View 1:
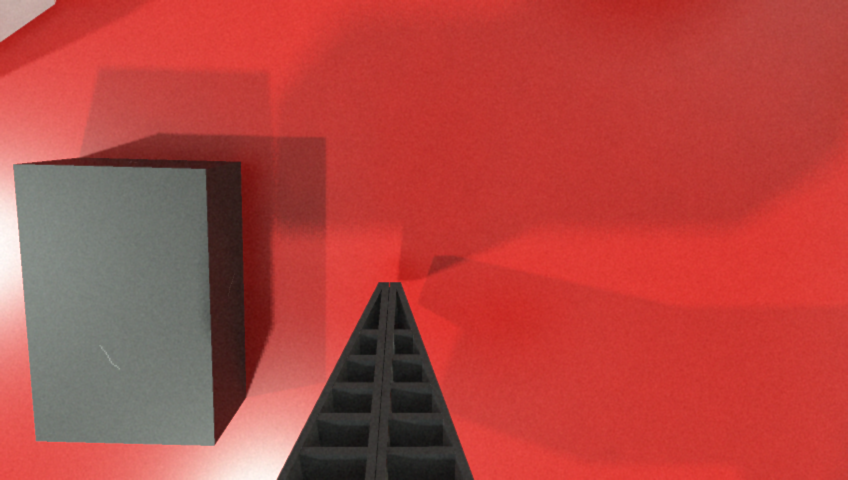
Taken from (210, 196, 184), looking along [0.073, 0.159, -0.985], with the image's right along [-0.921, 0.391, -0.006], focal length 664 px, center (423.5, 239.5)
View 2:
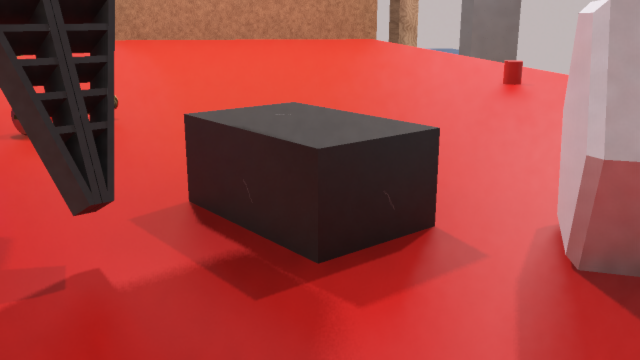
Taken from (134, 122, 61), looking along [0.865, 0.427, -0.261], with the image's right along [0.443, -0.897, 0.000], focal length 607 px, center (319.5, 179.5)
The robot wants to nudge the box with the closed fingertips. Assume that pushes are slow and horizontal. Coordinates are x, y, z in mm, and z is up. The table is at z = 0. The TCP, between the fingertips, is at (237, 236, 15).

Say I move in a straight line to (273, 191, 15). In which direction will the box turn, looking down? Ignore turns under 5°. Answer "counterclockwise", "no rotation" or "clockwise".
counterclockwise

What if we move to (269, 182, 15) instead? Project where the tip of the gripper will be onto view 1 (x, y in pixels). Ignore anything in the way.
(190, 160)

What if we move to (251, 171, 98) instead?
(48, 62)
